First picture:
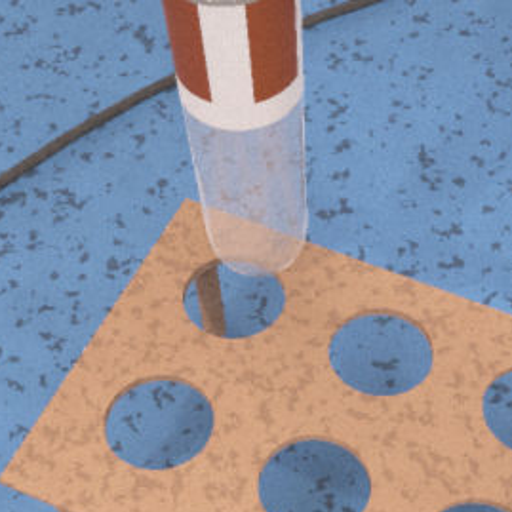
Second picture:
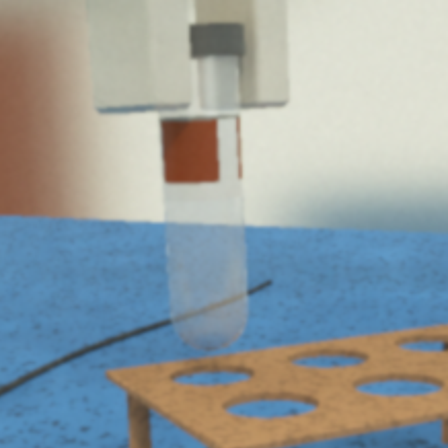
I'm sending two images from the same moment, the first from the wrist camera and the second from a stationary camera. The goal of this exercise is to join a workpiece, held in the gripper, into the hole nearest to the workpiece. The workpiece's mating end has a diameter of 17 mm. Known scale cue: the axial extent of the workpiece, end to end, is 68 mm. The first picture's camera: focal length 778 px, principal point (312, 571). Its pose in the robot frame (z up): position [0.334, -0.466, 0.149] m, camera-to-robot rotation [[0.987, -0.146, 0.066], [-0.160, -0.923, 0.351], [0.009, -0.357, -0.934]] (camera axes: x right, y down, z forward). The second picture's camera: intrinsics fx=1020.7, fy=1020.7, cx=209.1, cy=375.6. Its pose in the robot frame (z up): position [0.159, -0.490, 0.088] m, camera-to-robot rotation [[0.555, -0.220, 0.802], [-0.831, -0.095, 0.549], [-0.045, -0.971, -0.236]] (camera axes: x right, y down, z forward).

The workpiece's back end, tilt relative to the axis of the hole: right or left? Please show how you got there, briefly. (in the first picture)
Leading end at (260, 258)
30 mm back along its center line: (243, 105)
If it were straight, that would be at (249, 102)
The difference has a component of 6.2 px left
At about 7.1 px/mm, that's 6.2 / 7.1 = 0.9 mm
Its back end leans asin(0.9 / 30) = 2° that way, so its leading end points right
=> Left
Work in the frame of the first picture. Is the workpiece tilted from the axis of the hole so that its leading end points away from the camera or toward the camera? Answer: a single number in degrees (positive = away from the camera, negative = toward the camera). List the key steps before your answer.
If it were straight, the workpiece would be seen about 43° from end-on
It's seen about 42° from end-on
Its back end leans 43 - 42 = 1° toward the camera, so its leading end points away from the camera
=> 1
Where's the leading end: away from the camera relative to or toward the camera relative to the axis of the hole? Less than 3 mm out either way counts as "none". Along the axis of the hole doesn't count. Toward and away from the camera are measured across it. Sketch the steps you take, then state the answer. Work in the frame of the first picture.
The first picture: leading end at (260, 258), hole at (234, 296)
The second picture: leading end at (211, 348), hole at (212, 374)
Let g be the gap along the axis, d the offset away from the first picture's camera, and s the offset to the right in the first picture
s ≈ 5.3 mm
In the first picture it looks 5.7 mm out along the axis: 0.65 g + 0.76 d - 0.02 s = 5.7
In the second picture it looks 5.7 mm out along the axis: 0.97 g + 0.14 d + 0.19 s = 5.7
Solving: g = 4.3 mm, d = 4.0 mm
=> Away
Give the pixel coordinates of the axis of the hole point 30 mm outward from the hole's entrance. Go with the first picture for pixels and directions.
(216, 152)
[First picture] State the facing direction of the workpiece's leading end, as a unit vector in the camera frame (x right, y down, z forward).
[0.02, 0.34, 0.94]
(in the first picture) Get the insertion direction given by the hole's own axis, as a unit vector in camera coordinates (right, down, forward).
[-0.01, 0.36, 0.93]
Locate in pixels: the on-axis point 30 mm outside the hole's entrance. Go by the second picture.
(205, 235)
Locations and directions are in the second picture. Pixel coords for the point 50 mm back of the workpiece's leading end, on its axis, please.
(199, 116)
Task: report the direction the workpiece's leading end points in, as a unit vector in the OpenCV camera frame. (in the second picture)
[0.05, 0.96, 0.27]
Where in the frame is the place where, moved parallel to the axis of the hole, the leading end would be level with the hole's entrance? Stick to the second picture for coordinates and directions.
(211, 367)
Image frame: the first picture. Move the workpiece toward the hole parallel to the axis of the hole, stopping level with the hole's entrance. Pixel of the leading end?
(261, 276)
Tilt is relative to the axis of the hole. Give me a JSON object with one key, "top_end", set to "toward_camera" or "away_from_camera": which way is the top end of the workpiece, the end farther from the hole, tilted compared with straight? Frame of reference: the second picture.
{"top_end": "toward_camera"}
